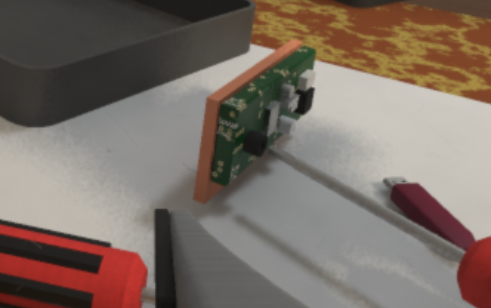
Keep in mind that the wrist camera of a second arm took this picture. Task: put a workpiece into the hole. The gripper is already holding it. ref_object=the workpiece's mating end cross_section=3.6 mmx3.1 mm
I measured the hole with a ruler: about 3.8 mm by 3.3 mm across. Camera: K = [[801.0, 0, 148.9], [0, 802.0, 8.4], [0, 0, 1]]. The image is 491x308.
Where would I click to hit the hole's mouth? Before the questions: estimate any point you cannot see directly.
(263, 146)

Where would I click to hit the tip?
(270, 149)

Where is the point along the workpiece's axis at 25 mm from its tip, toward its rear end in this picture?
(335, 185)

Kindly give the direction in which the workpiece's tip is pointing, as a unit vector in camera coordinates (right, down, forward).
[-0.64, -0.30, 0.71]

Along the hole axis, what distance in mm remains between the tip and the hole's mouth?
2.6 mm

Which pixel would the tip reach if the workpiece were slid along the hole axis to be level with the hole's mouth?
(263, 146)

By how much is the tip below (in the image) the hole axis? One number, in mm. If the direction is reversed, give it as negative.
0.0

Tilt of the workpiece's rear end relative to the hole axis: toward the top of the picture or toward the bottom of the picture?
down

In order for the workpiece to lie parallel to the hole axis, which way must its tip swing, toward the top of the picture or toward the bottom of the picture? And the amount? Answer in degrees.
8.8 degrees down

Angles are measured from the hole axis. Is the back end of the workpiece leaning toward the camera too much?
Yes

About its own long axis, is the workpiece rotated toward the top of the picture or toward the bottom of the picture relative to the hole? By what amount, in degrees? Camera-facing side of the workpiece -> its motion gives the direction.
Hard to tell from this view: somewhere between 50.0 degrees up and 10.0 degrees down. I'd look again from closer, or from another side.

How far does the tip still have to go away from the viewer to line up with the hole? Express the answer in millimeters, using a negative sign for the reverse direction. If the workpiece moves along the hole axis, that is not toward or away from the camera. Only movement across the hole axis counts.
-0.1

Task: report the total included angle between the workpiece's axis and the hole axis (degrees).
18.9
